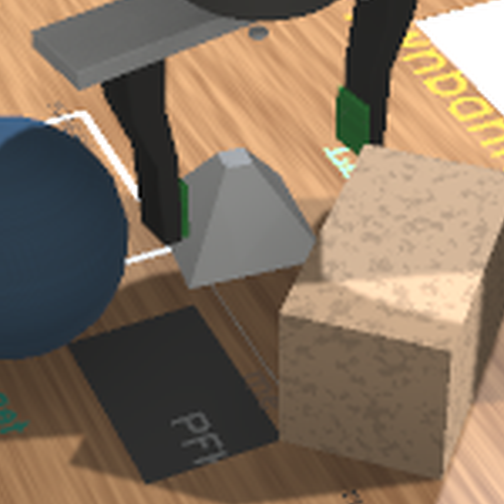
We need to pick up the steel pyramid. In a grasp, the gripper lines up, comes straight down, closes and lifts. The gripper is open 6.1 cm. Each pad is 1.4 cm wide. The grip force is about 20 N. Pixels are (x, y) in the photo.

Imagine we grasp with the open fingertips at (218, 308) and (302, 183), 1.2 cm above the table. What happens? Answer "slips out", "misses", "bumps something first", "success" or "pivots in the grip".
slips out
